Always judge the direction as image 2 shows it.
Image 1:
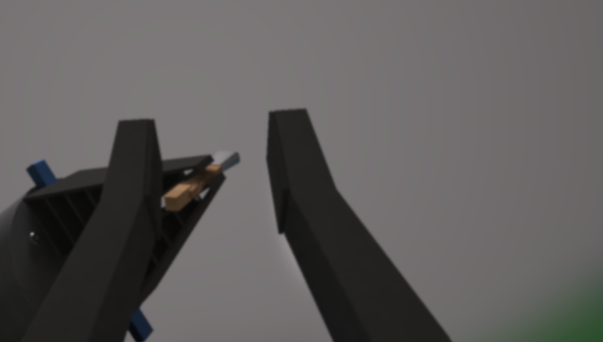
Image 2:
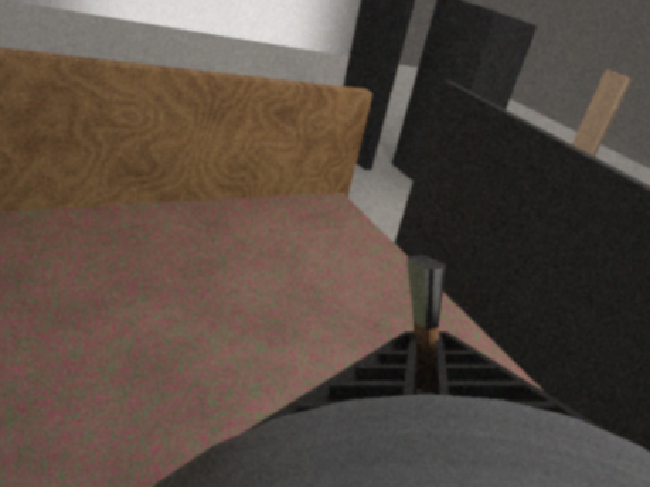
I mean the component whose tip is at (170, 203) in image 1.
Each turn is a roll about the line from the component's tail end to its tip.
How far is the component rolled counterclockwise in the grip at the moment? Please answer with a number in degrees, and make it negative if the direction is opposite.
32

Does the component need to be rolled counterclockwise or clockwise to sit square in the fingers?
Clockwise

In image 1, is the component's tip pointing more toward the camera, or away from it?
Toward
